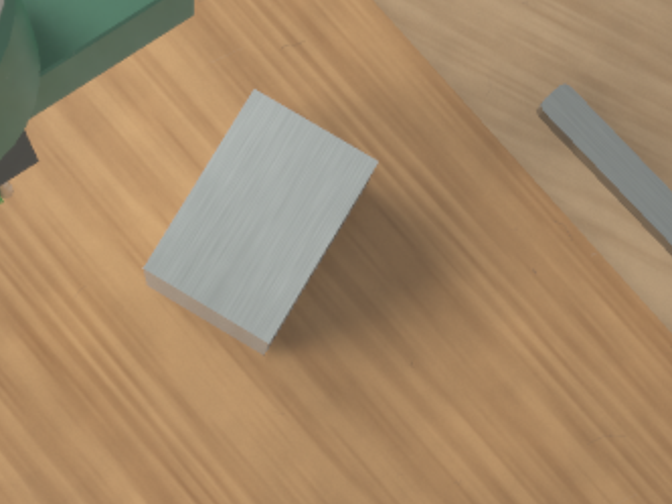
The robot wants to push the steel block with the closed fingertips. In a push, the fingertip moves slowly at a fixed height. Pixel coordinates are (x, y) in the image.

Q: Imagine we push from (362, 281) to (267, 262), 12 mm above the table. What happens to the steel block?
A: It slides, and turns clockwise by about 20° (seen from above).
